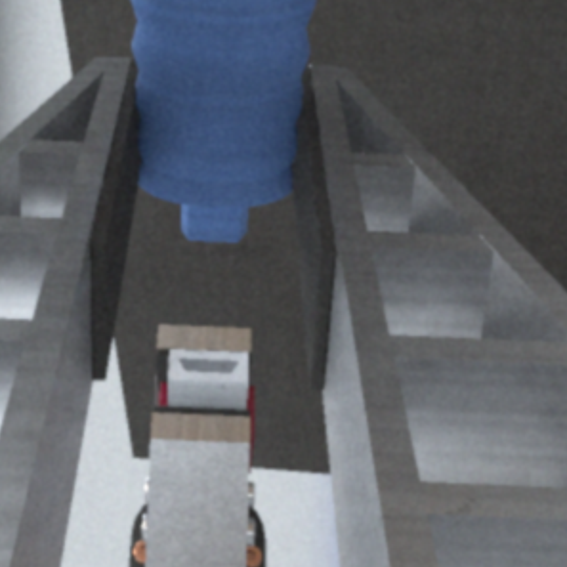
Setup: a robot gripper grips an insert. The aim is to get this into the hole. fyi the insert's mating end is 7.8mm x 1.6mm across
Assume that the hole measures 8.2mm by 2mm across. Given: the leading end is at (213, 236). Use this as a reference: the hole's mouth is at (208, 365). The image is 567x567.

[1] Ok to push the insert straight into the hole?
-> Yes. It's lined up and straight, so slide it straight in.
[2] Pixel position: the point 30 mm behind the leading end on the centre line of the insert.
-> (220, 55)
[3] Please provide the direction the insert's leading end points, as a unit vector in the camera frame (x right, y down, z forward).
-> [-0.01, 0.69, 0.73]
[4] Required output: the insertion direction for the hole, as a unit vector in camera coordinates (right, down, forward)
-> [-0.01, 0.69, 0.73]
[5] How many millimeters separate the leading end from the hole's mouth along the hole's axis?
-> 29.6 mm
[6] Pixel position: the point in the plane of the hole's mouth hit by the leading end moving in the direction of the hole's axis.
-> (208, 365)
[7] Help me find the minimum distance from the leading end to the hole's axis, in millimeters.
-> 0.0 mm
